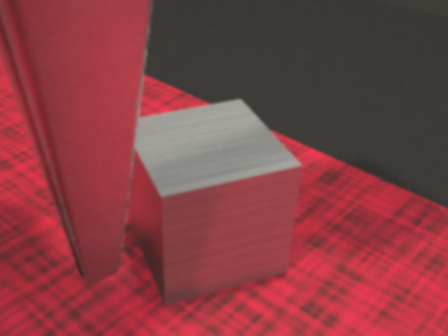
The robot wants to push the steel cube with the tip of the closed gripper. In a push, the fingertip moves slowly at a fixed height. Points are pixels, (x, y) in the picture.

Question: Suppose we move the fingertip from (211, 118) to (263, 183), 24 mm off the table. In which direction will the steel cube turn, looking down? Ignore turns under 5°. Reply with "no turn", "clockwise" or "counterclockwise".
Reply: clockwise
